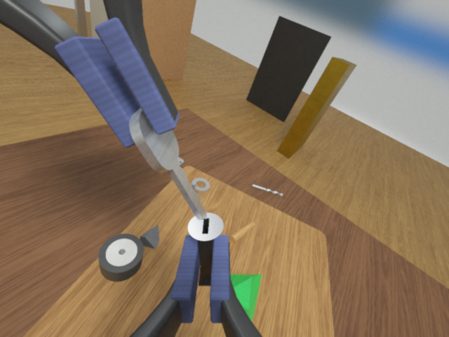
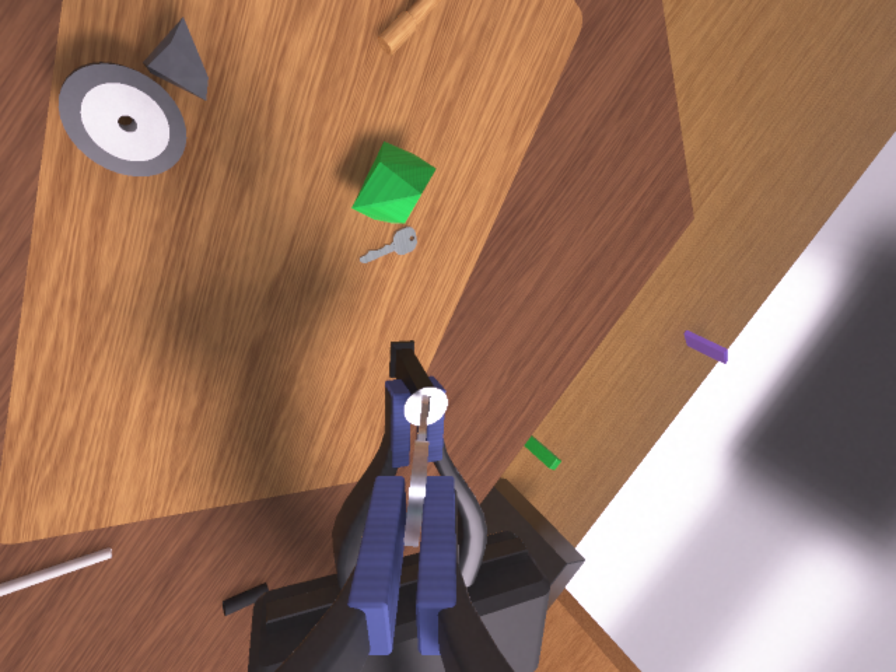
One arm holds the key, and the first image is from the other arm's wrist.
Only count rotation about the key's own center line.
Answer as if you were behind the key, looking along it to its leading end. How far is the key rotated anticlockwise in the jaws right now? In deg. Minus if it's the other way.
-7
